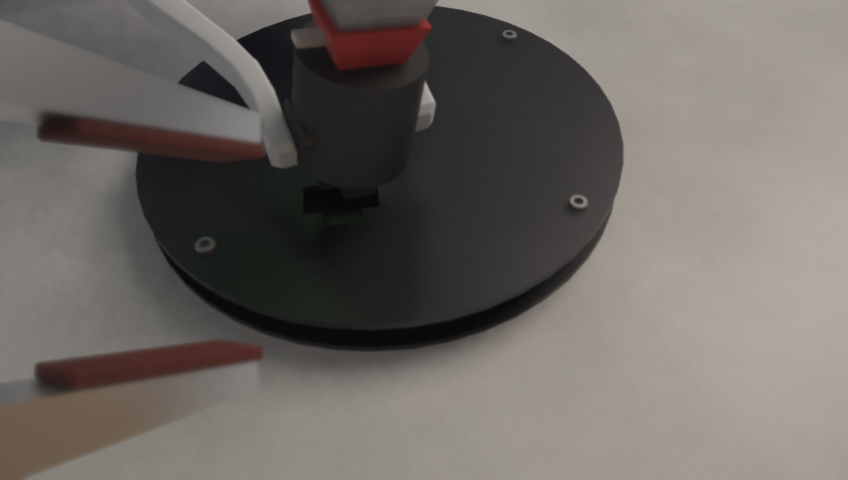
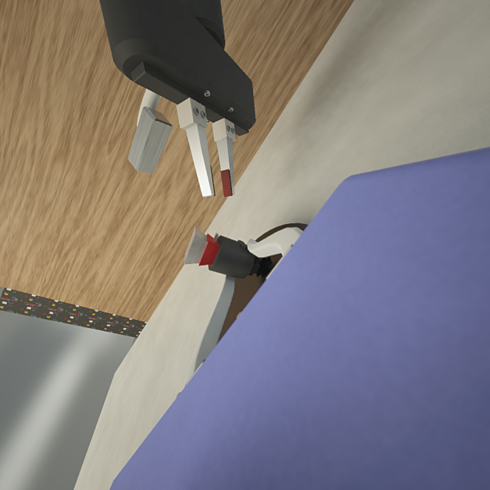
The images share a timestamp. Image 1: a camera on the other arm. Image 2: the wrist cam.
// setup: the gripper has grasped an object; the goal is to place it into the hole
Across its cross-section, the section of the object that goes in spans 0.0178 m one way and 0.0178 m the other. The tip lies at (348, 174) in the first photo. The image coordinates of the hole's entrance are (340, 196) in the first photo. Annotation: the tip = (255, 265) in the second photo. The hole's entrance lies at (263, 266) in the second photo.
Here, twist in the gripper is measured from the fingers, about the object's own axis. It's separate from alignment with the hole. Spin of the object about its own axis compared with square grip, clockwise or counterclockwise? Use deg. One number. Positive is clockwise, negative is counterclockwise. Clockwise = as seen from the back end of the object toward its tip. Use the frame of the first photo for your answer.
-1
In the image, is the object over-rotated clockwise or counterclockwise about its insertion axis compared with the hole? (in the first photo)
counterclockwise
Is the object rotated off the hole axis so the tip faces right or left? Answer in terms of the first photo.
left
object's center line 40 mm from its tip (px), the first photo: (363, 40)
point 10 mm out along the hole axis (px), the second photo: (254, 262)
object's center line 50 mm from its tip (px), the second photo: (200, 248)
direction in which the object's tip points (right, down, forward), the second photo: [0.89, 0.31, 0.35]
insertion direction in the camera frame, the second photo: [0.79, 0.43, 0.44]
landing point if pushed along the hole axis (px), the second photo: (261, 268)
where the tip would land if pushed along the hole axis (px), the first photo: (351, 195)
